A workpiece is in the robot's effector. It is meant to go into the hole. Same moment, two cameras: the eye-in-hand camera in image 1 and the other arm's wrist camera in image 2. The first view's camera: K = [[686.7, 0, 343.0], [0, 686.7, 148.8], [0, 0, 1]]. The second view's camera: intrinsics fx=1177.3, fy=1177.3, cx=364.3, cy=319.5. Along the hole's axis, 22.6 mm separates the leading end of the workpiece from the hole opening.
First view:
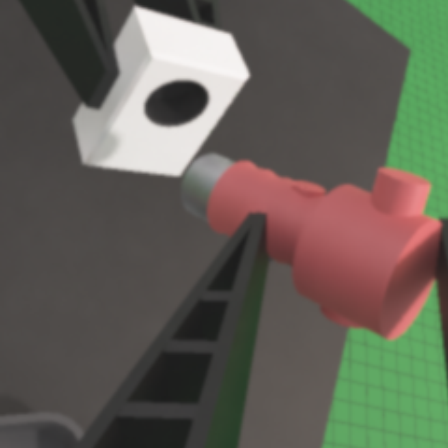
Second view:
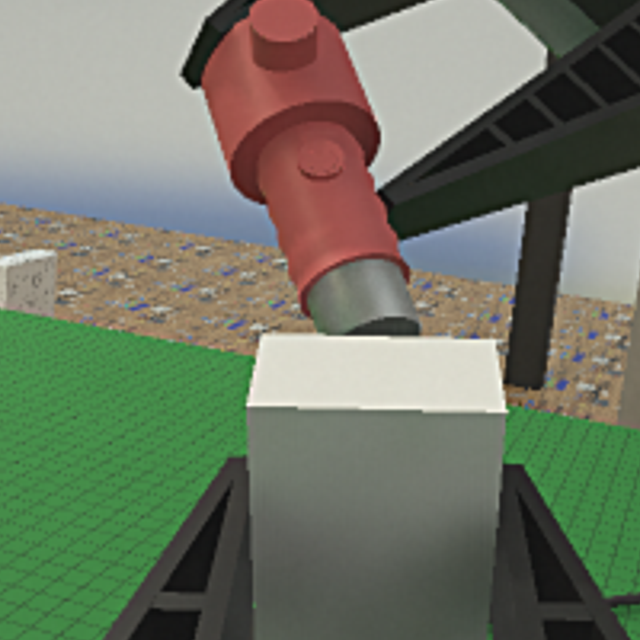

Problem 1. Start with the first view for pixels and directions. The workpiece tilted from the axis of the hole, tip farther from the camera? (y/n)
Yes
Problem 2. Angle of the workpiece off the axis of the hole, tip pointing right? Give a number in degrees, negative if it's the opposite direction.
-34
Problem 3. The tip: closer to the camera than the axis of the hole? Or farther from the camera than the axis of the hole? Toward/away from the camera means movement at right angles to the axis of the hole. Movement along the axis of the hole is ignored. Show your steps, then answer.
The first view: tip at (202, 182), hole at (177, 104)
The second view: tip at (375, 344), hole at (379, 425)
Let g be the gap along the axis, d the offset away from the first view's camera, and s the offset to the right in the first view
s ≈ -0.6 mm
In the first view it looks 17.8 mm out along the axis: 0.73 g + 0.68 d = 17.8
In the second view it looks 10.7 mm out along the axis: 0.54 g - 0.64 d + 0.55 s = 10.7
Solving: g = 22.6 mm, d = 1.9 mm
Final answer: Farther
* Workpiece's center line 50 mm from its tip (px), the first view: (401, 274)
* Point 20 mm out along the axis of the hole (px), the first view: (200, 167)
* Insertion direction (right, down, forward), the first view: [-0.39, -0.73, 0.56]
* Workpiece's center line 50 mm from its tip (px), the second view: (277, 77)
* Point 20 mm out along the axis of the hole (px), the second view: (381, 342)
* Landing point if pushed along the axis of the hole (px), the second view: (372, 438)
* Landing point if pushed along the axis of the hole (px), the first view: (176, 110)
